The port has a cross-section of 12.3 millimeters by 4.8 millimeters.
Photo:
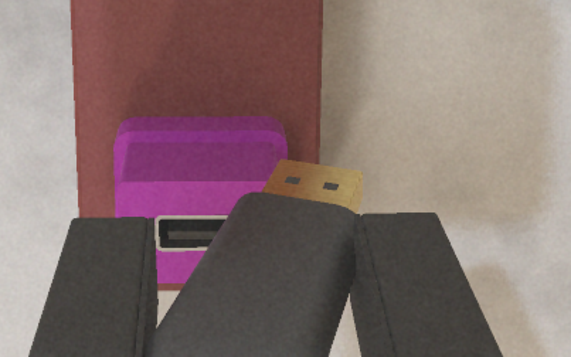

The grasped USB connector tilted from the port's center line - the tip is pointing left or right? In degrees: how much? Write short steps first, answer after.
Tip at (321, 178)
30 mm back along its center line: (259, 307)
If it were straight, that would be at (355, 313)
The difference has a component of 94.4 px left
At about 9.16 px/mm, that's 94.4 / 9.16 = 10.3 mm
Its tail end leans asin(10.3 / 30) = 20° that way, so its tip points right
=> 20° right
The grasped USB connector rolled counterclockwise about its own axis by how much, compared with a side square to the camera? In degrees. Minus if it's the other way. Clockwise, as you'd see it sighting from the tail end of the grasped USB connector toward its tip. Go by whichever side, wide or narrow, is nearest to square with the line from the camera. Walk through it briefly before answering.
Across its tip, its midline runs from (280, 172) to (363, 185)
Square to the camera, that would run from (283, 158) to (359, 199)
So it's rolled about 22° counterclockwise
=> 22
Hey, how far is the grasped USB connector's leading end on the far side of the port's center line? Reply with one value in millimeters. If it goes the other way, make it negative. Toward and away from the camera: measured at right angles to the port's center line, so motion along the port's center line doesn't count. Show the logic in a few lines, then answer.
Tip at (321, 178), port at (199, 233)
Gap along the axis ≈ 4.7 mm
Pushed straight in, it lands at (317, 162)
Its miss has a component of 58.5 px toward the camera
Scale that way ≈ 6.13 px/mm
Offset = 58.5 / 6.13 = 9.5 mm
=> -9.5
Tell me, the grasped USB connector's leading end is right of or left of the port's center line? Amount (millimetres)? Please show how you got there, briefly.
Tip at (321, 178), port at (199, 233)
Gap along the axis ≈ 4.7 mm
Pushed straight in, it lands at (317, 162)
Its miss has a component of 123.7 px right
Scale that way ≈ 6.72 px/mm
Offset = 123.7 / 6.72 = 18.4 mm
=> 18.4 mm right
